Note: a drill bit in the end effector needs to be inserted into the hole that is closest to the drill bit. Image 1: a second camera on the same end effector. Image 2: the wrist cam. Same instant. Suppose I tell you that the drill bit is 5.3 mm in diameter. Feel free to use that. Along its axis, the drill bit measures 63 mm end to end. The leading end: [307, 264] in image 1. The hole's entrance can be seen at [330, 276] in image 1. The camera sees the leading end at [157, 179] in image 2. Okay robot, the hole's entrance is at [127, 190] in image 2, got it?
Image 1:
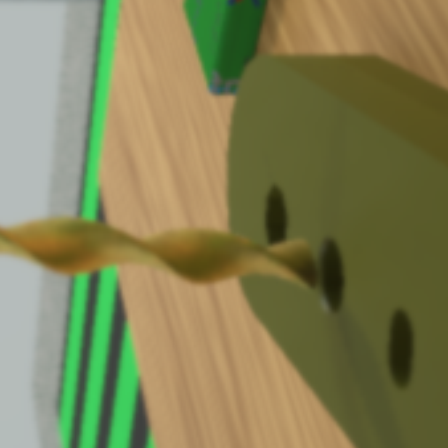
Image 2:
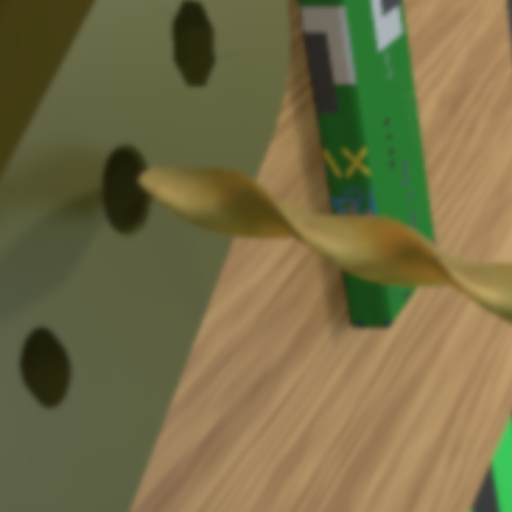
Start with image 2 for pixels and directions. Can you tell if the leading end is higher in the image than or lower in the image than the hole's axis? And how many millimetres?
Higher, 0.8 mm

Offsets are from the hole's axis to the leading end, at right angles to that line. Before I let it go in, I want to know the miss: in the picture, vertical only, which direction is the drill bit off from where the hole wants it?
Up

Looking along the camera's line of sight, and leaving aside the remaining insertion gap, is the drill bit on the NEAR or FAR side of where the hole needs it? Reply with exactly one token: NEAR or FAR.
FAR

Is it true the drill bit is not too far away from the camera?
No

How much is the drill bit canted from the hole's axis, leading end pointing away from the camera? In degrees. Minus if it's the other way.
3
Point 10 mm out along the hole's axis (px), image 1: [223, 276]
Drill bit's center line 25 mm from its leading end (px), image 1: [67, 245]
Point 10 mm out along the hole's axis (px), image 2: [251, 190]
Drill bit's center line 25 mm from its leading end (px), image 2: [447, 270]
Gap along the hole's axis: 1.7 mm
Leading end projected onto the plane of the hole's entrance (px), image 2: [137, 179]
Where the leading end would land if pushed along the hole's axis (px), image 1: [324, 264]

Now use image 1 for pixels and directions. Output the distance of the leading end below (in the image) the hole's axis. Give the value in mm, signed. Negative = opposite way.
-1.1
